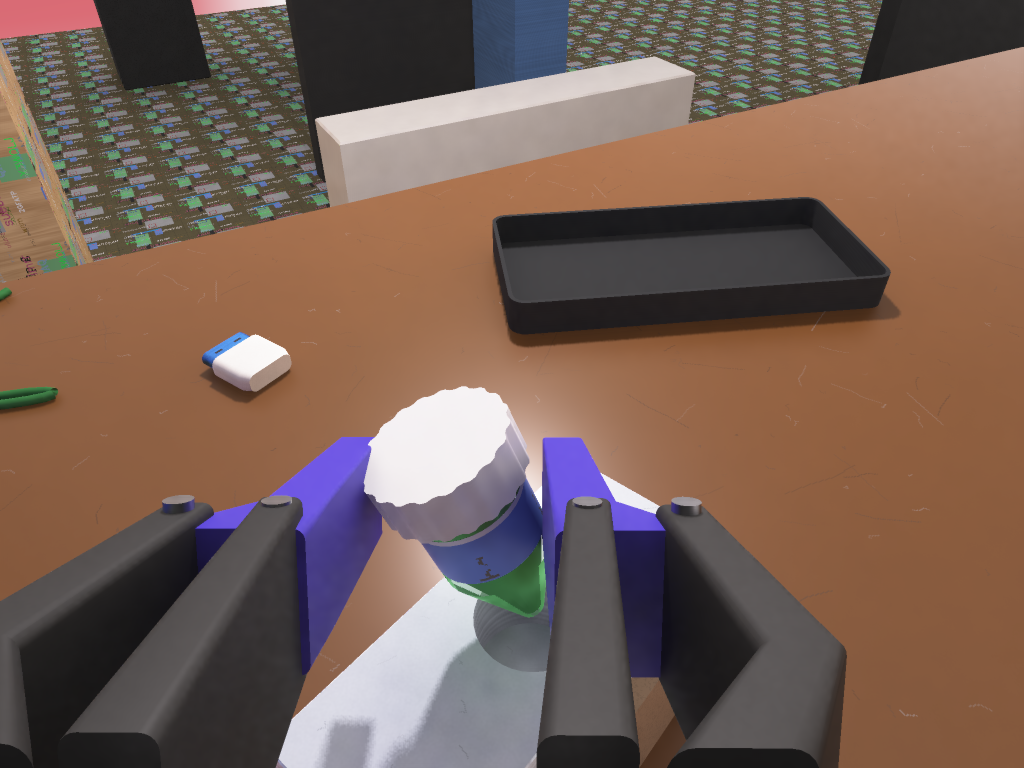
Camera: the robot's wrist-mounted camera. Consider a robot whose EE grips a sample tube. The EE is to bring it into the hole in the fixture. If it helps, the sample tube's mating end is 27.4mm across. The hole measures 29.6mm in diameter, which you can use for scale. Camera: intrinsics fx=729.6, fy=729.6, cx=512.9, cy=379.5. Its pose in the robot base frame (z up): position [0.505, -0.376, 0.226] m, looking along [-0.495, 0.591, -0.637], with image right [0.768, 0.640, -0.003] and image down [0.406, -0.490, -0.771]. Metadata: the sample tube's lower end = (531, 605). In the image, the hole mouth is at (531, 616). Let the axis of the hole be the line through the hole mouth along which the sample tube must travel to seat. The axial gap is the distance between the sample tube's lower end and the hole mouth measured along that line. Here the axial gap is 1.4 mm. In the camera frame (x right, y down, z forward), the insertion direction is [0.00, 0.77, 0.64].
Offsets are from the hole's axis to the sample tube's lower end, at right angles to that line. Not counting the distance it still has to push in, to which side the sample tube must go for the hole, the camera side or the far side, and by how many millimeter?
To the camera side, 2.5 mm.
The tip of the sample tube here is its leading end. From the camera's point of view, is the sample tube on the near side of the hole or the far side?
The far side.
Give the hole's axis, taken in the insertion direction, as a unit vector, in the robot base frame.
[0.00, 0.00, -1.00]
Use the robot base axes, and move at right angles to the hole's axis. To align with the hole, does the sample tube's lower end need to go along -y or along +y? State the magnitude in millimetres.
1.9 mm -y
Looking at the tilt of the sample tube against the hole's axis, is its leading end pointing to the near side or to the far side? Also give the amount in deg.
1° to the near side
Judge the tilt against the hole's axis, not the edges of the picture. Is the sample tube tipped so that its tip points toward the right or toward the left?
Its tip points toward the right.
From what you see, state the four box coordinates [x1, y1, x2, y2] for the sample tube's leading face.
[518, 593, 544, 617]
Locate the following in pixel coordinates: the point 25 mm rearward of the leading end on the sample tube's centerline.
(495, 544)
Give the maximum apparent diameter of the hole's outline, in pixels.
117
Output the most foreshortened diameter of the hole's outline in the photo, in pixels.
103
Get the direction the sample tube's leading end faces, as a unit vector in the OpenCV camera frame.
[0.36, 0.74, 0.57]
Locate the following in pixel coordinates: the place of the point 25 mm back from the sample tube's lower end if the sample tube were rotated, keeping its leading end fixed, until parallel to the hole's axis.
(532, 543)
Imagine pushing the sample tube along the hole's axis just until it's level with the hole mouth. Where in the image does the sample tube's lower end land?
(531, 608)
